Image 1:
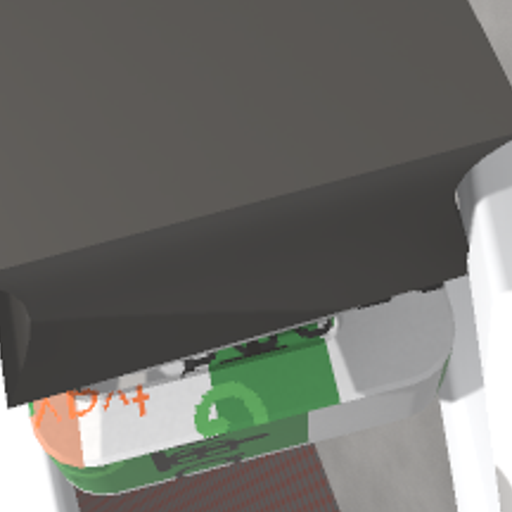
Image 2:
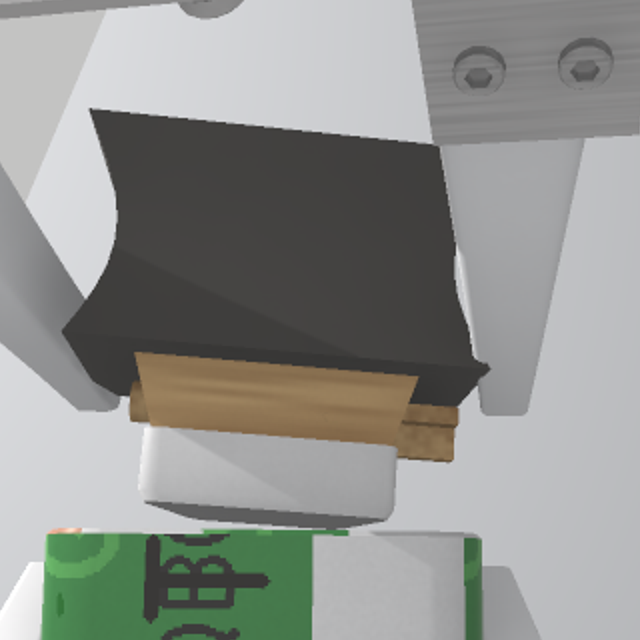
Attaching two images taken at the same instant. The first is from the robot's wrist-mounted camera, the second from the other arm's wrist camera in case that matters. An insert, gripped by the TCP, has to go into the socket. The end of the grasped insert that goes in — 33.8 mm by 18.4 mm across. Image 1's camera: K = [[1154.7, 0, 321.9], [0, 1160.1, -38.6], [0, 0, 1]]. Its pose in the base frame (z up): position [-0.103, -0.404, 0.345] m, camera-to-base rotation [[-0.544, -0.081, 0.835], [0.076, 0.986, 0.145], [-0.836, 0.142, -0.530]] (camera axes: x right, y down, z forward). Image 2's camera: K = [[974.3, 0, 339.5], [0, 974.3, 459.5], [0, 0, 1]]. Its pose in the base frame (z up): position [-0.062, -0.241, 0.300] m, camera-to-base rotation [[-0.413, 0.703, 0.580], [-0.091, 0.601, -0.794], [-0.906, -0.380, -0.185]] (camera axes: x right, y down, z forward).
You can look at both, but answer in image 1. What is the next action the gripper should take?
Swing the insert's tail end 3° to the left and 3° nearer to the camera, pivoting on its leading end. Twist it 4° clockwise, as seen from its tail end. Move the insert 4.2 mm to the left. Then slide it straight in.
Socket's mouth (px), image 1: (194, 293)
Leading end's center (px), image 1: (225, 280)
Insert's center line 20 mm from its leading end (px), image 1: (221, 206)
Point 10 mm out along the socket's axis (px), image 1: (187, 265)
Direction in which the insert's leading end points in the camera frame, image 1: [-0.04, 0.64, 0.76]
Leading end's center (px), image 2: (265, 517)
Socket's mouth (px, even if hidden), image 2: (234, 536)
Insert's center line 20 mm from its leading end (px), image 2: (276, 378)
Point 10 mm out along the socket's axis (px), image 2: (236, 464)
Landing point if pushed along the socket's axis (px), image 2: (265, 536)
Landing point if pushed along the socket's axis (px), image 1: (226, 287)
